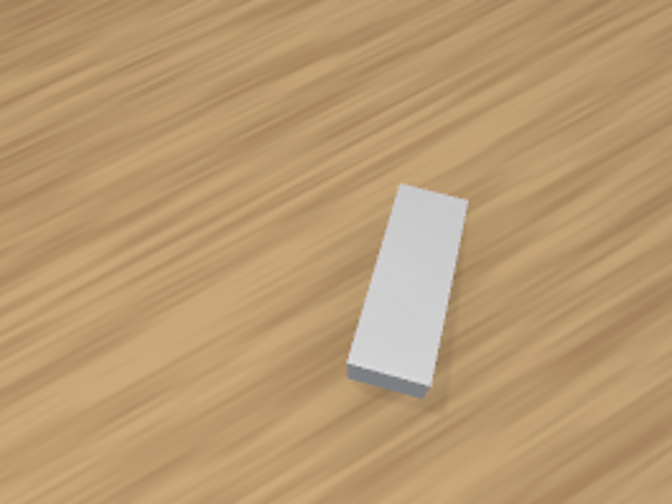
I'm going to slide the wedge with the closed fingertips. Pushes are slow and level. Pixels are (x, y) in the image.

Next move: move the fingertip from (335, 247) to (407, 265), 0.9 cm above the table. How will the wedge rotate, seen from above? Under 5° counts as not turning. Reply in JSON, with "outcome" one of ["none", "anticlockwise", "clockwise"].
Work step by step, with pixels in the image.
In the image, it goes mostly right.
The center of mass is at (405, 306).
The push's line passes above the center of mass.
Pushing right, above the center of mass, turns it clockwise.
Answer: {"outcome": "clockwise"}
